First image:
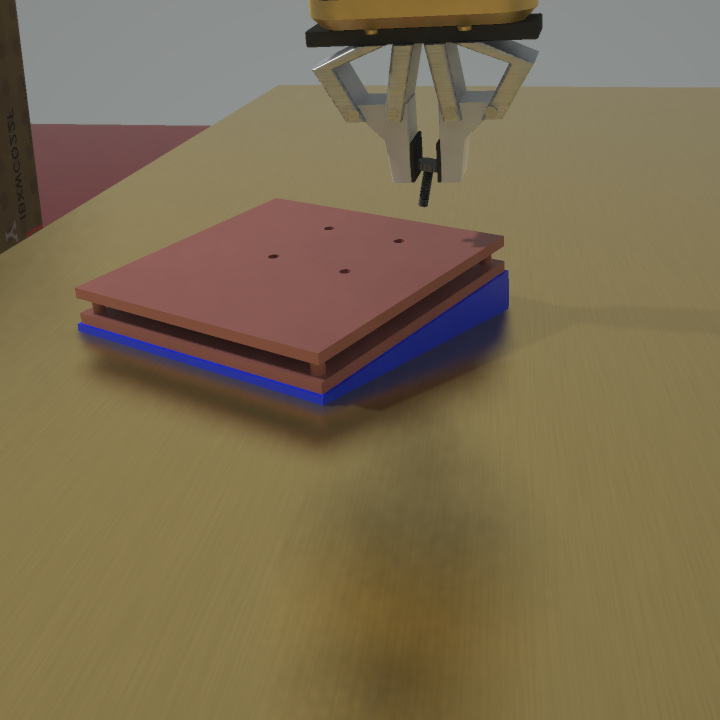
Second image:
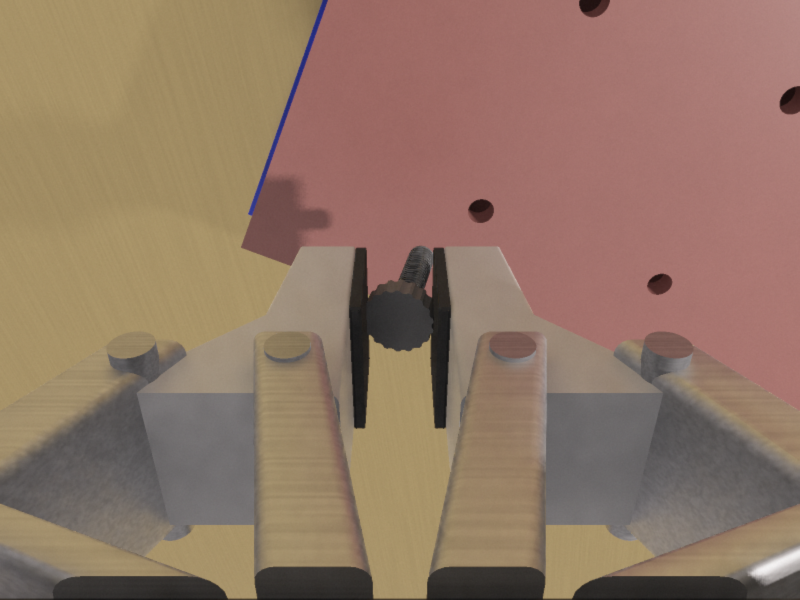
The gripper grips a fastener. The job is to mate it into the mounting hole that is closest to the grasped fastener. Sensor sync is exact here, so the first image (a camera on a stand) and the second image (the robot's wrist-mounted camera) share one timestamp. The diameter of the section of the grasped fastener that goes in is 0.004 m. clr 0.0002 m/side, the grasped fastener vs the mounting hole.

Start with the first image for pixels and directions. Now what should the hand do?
Tilt the fastener's back end 11.4° left and 2.1° to the far side, pivoting on its tip. Move the fastener 10.4 mm left and 1.4 mm to the far side. Then guide it straight in.
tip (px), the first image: (422, 205)
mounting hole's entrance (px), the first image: (399, 241)
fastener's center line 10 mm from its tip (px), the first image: (426, 181)
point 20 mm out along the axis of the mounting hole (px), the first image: (396, 193)
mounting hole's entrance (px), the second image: (480, 211)
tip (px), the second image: (421, 256)
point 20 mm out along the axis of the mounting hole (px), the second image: (494, 268)
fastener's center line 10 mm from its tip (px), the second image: (409, 289)
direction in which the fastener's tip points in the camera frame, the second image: [0.20, -0.52, 0.83]
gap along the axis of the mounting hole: 14.8 mm
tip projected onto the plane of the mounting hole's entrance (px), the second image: (419, 215)
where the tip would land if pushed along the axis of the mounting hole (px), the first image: (424, 240)
